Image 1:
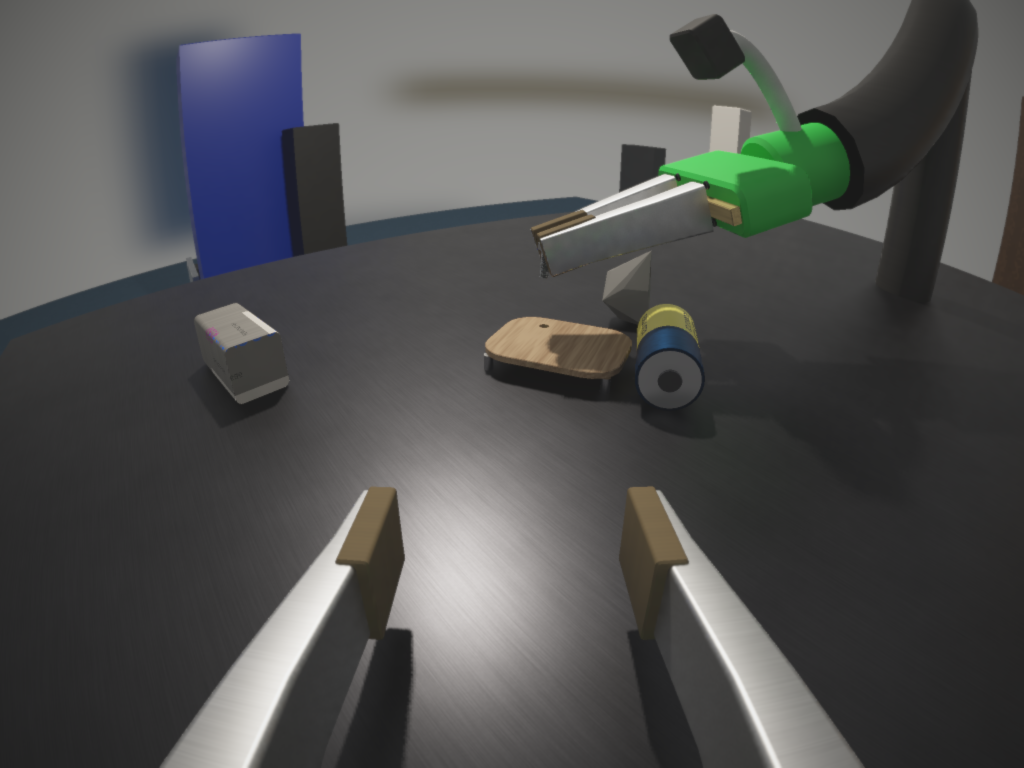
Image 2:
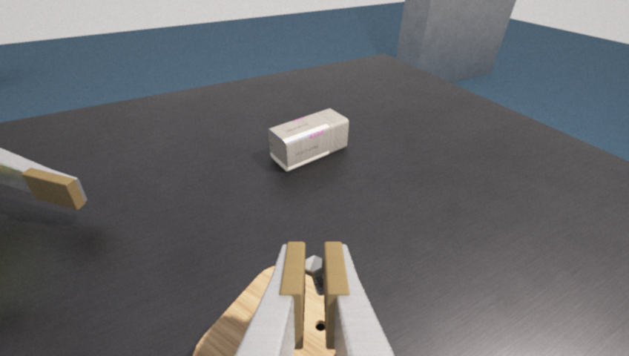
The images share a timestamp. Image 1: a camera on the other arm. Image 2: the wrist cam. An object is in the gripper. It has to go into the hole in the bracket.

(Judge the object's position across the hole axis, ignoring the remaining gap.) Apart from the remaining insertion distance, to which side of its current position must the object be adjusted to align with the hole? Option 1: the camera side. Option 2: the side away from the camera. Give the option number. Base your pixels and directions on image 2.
1
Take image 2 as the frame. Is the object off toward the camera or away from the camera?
away from the camera
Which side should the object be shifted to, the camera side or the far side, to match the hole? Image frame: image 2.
The camera side, 1.1 mm.
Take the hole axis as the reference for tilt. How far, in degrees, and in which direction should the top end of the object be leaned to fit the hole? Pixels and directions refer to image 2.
9° to the right
